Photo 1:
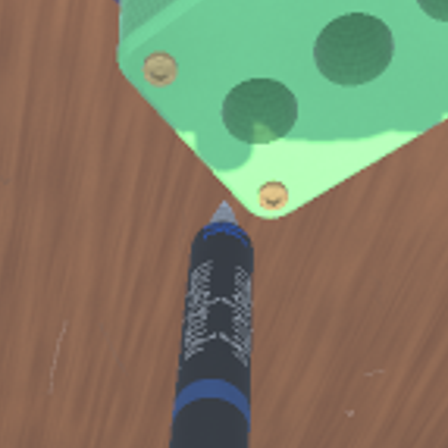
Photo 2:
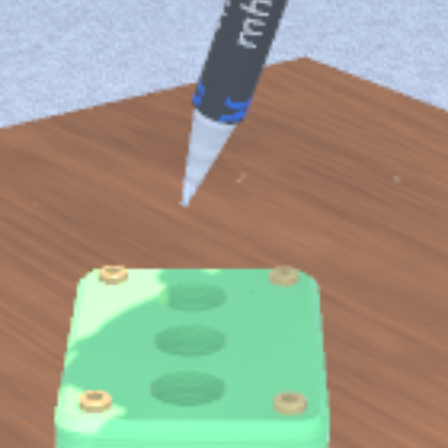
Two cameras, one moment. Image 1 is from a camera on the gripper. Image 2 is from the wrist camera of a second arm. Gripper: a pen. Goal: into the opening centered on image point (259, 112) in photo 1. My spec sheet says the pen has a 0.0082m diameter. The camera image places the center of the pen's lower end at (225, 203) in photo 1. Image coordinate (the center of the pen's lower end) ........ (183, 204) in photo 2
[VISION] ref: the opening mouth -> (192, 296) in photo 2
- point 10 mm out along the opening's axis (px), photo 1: (261, 160)
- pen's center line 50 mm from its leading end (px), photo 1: (214, 365)
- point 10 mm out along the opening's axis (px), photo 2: (192, 235)
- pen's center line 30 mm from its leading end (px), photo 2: (245, 33)
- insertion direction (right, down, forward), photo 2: [0.00, 0.84, 0.54]
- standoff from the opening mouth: 12.0 mm
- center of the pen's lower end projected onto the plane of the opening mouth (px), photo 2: (184, 277)
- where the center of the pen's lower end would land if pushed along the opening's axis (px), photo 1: (224, 146)

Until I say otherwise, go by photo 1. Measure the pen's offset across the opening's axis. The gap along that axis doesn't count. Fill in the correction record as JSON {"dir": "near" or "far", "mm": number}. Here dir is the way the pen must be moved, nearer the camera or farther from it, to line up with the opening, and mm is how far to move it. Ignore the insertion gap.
{"dir": "near", "mm": 5.5}

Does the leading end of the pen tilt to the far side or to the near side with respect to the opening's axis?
far side

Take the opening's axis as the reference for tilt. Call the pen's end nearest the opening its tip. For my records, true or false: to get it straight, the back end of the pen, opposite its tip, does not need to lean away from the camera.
False

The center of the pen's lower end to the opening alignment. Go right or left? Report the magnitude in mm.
right, 5.1 mm

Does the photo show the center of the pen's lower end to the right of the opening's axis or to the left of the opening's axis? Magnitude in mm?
left, 5.1 mm

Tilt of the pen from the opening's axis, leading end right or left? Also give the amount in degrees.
right, 1.1 degrees

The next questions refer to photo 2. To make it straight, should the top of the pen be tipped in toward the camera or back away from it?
It should be tipped 12.1 degrees back away from the camera.

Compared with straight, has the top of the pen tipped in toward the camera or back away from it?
It has tipped 12.1 degrees in toward the camera.
